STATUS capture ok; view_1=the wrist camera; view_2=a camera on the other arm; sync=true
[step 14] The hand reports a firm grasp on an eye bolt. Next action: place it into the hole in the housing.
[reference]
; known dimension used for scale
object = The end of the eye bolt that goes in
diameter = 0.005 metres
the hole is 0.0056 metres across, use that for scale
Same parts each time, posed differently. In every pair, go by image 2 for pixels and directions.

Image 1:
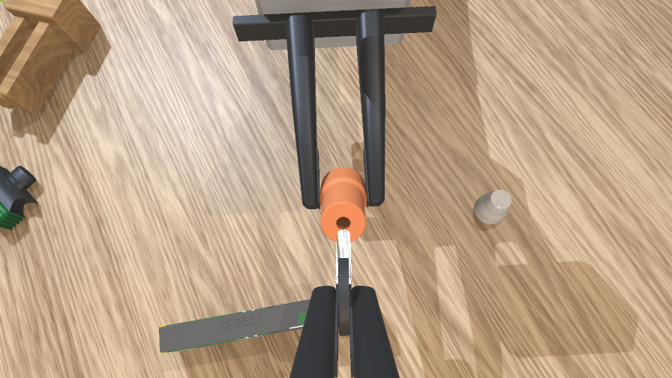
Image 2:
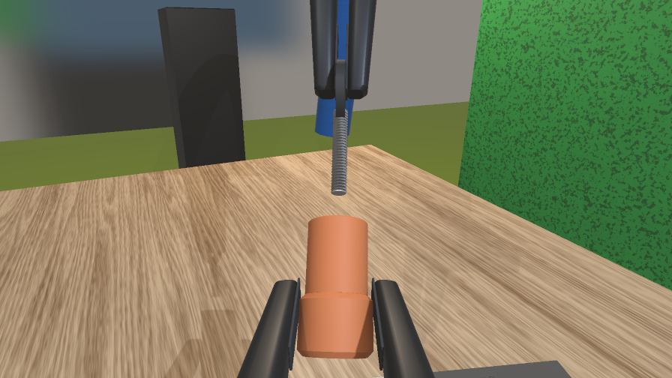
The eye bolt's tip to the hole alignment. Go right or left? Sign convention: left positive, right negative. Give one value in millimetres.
0.0
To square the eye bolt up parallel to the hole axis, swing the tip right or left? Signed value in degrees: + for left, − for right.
0
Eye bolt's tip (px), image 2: (338, 193)
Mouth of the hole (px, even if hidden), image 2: (338, 223)

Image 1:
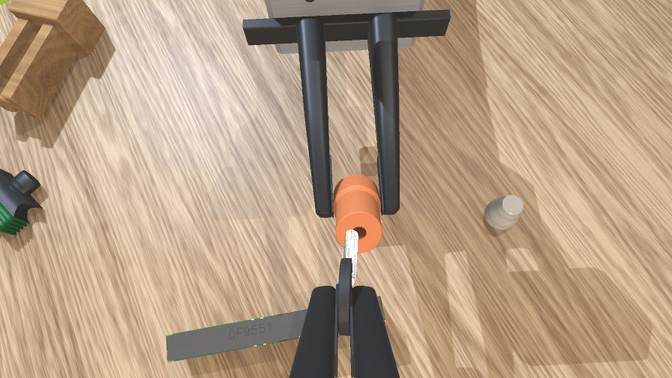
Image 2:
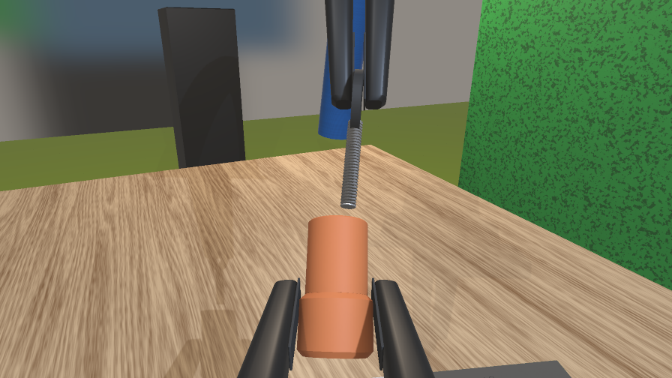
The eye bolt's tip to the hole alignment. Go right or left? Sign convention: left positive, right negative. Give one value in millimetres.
2.9
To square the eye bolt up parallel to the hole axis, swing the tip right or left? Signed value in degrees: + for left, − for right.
-4
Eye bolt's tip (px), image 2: (348, 206)
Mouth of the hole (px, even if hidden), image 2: (338, 223)

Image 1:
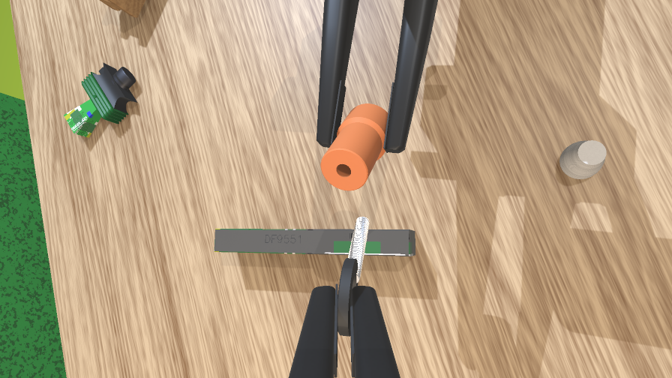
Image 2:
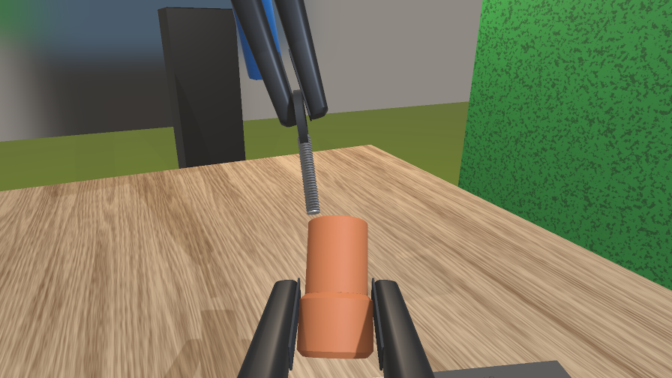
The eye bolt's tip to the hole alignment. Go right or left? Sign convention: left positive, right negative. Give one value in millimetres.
-8.0
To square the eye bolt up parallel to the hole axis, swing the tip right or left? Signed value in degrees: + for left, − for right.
9
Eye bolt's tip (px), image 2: (313, 213)
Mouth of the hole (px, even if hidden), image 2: (338, 223)

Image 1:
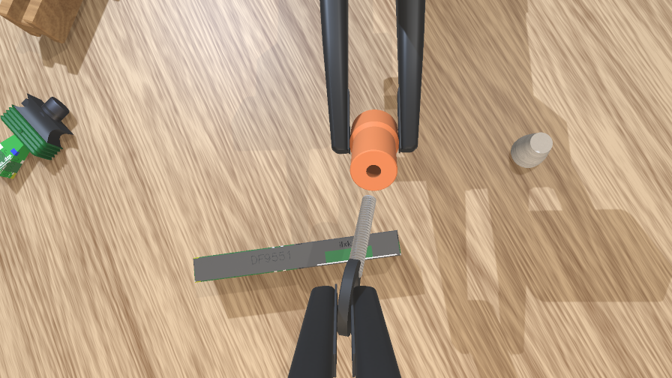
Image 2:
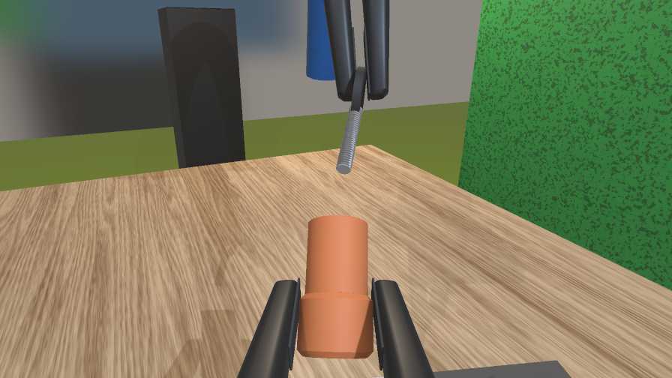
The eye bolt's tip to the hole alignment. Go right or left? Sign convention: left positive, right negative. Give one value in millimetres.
1.3
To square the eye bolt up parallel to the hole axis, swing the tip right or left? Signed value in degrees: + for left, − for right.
-8
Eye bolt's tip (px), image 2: (343, 169)
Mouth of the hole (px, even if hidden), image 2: (338, 223)

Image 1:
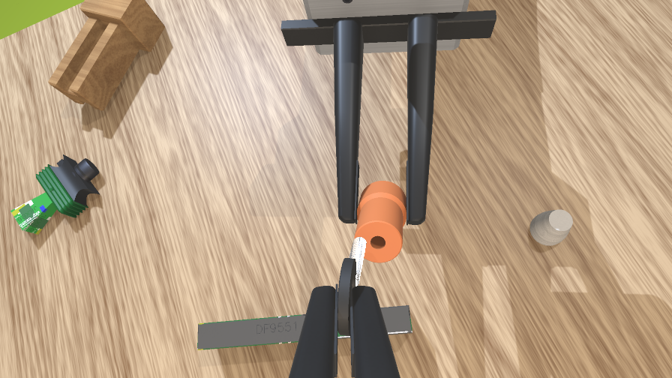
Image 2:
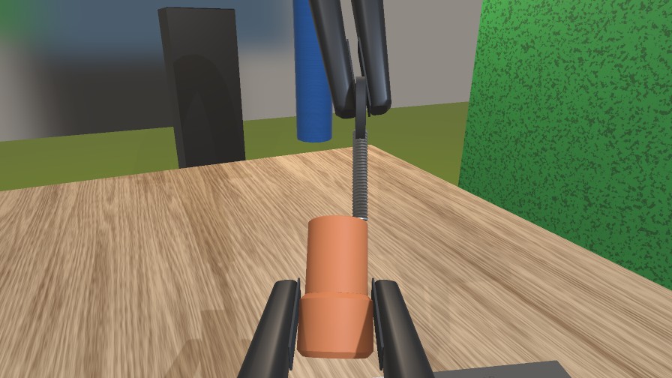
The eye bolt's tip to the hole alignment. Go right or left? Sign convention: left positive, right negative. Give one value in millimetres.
6.7
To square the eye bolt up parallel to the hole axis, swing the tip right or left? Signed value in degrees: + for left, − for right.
0
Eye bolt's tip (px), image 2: (360, 220)
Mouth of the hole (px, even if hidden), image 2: (338, 223)

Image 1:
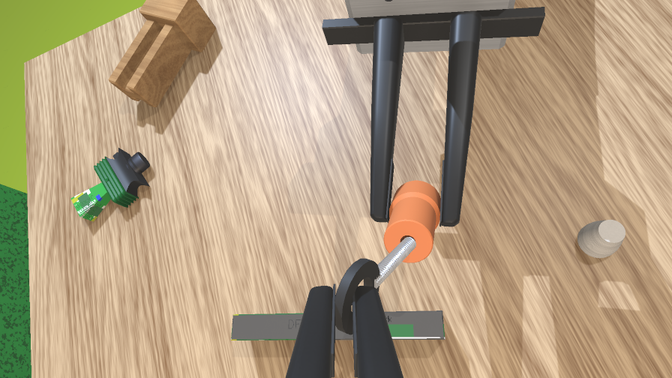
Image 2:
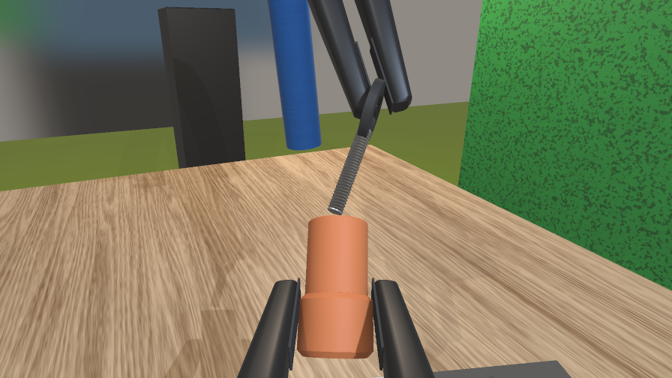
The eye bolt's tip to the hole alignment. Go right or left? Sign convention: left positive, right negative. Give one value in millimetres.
-1.1
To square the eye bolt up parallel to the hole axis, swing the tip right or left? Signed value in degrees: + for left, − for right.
-18
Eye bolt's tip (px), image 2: (334, 212)
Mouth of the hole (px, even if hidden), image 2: (338, 223)
